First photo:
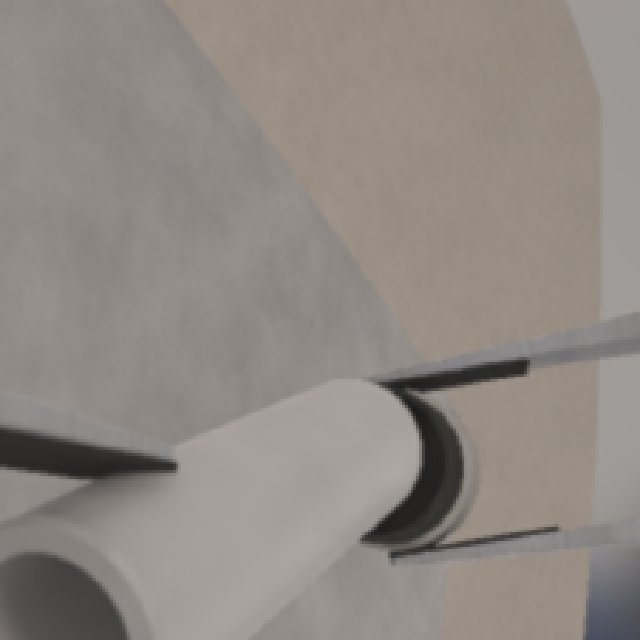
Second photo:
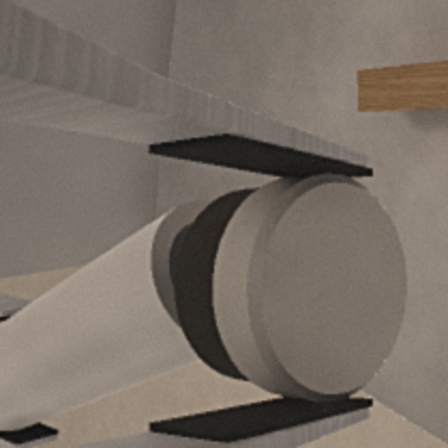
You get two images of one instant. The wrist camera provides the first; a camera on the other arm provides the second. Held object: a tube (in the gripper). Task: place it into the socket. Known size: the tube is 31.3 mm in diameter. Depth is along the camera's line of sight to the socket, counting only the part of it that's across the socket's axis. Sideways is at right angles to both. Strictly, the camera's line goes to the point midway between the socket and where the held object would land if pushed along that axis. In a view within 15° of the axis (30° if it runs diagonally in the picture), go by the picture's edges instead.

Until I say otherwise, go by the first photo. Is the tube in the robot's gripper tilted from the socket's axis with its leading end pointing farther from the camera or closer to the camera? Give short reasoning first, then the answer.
Leading end at (351, 449)
50 mm back along its center line: (268, 501)
If it were straight, that would be at (256, 417)
The difference has a component of 32.6 px closer to the camera
At about 5.11 px/mm, that's 32.6 / 5.11 = 6.4 mm
Its back end leans asin(6.4 / 50) = 7° that way, so its leading end points farther from the camera
Answer: Farther
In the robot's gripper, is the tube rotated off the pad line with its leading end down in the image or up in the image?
Up
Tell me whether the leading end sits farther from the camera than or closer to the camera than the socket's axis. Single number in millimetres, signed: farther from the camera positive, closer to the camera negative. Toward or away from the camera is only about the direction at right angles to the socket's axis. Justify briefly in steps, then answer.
The first photo: leading end at (351, 449), socket at (374, 463)
The second photo: leading end at (216, 273), socket at (250, 284)
Let g be the gap along the axis, d the offset away from the first photo's camera, and s the offset downward in the first photo
s ≈ -1.3 mm
In the first photo it looks 5.6 mm out along the axis: 0.33 g + 0.94 d + 0.01 s = 5.6
In the second photo it looks 7.1 mm out along the axis: 0.65 g - 0.65 d - 0.39 s = 7.1
Solving: g = 11.9 mm, d = 1.8 mm
Answer: 1.8
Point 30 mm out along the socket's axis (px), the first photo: (327, 447)
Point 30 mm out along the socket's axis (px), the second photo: (163, 280)
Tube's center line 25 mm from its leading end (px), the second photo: (153, 304)
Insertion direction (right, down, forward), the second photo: [0.79, 0.03, -0.61]
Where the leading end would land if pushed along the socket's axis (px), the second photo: (254, 274)
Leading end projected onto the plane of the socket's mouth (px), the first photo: (369, 455)
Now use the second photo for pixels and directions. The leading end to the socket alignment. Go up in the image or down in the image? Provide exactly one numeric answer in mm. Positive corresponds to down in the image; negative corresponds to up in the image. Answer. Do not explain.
2.0
